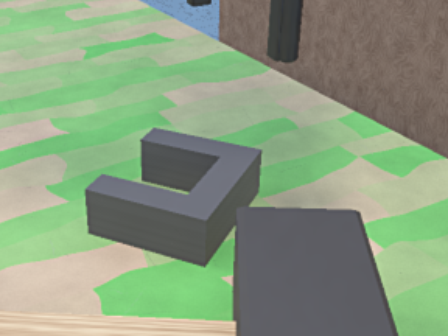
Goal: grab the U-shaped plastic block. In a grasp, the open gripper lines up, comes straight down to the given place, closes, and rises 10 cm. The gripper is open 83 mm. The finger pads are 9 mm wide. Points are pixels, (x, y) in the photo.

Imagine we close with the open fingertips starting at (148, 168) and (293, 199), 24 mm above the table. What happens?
It's held firmly, and lifts cleanly.
